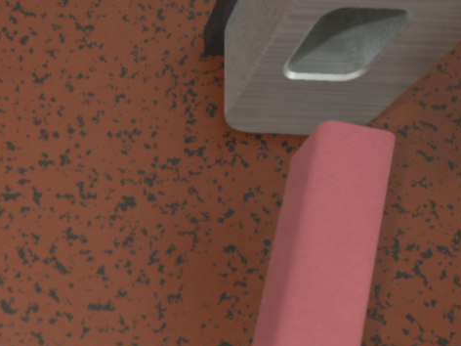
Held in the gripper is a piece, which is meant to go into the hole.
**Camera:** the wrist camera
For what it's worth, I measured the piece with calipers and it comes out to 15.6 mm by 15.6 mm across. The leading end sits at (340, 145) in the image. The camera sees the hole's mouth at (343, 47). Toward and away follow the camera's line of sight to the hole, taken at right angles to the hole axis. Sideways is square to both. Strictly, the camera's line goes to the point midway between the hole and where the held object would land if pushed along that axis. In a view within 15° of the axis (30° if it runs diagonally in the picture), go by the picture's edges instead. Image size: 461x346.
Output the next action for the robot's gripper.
Swing the piece's rear end 9° right and 9° farther from the camera, pivoting on its leading end. Twist it 3° clockwise, as seen from its rear end. Shift the piece 1.2 mm right and 6.3 mm closer to the camera. Then guide it straight in.
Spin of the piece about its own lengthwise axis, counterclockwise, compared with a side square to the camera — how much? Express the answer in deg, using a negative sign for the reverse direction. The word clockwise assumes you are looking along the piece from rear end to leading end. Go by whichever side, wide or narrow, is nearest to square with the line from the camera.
-24
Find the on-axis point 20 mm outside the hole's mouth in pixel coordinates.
(346, 131)
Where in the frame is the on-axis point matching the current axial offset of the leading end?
(346, 128)
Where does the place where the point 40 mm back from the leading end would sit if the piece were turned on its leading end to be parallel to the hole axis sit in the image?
(346, 319)
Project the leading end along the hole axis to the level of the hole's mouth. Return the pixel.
(337, 68)
